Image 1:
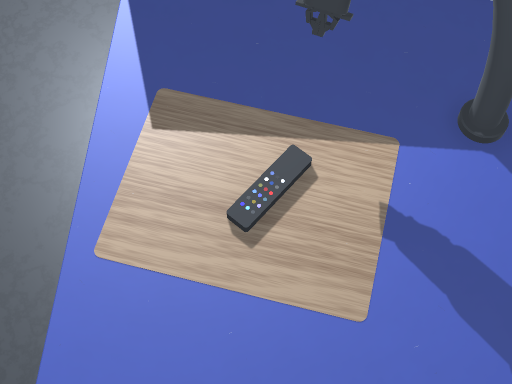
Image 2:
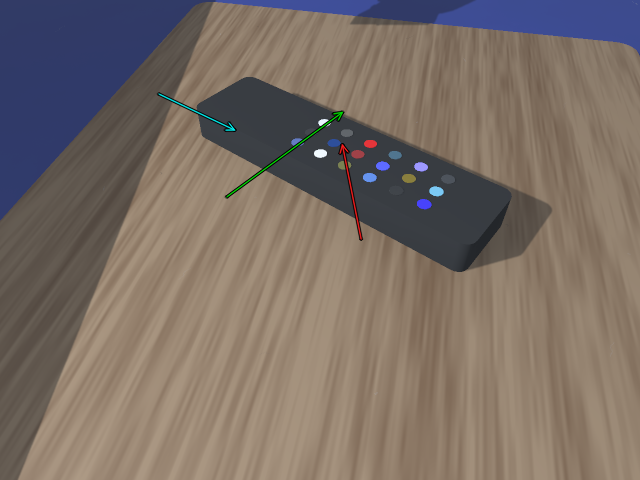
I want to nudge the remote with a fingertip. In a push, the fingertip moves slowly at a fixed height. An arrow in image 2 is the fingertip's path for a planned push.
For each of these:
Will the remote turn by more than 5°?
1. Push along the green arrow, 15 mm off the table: Yes.
